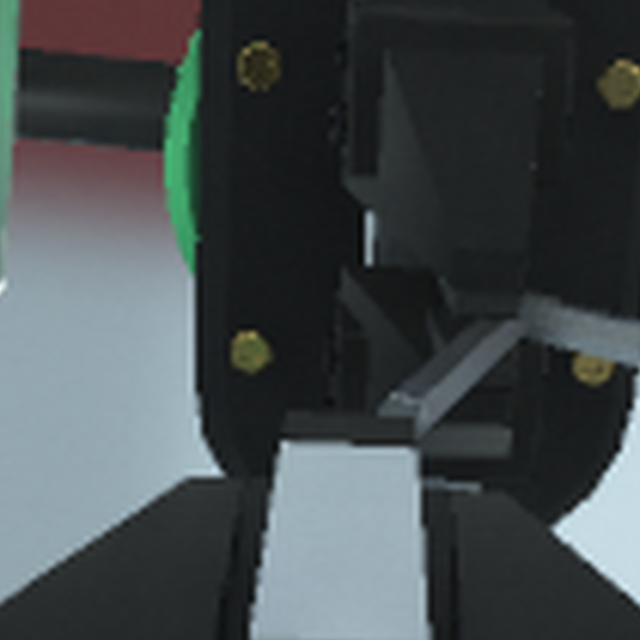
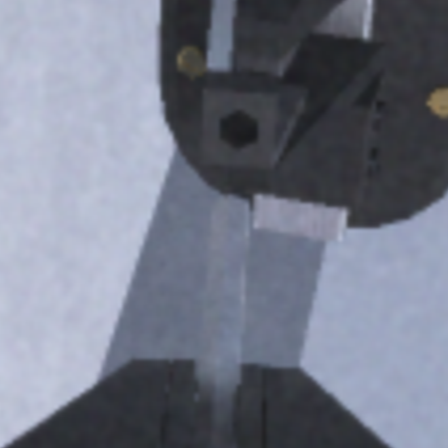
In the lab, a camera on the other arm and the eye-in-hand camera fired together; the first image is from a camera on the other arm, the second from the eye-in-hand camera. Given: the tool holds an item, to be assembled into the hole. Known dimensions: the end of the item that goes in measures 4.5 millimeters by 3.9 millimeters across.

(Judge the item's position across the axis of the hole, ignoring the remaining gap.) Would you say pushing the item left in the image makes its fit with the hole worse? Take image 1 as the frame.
No
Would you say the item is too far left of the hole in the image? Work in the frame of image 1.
No
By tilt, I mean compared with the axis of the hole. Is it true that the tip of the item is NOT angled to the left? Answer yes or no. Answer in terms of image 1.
no
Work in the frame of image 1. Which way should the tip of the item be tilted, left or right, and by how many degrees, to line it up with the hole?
Right, 18 degrees
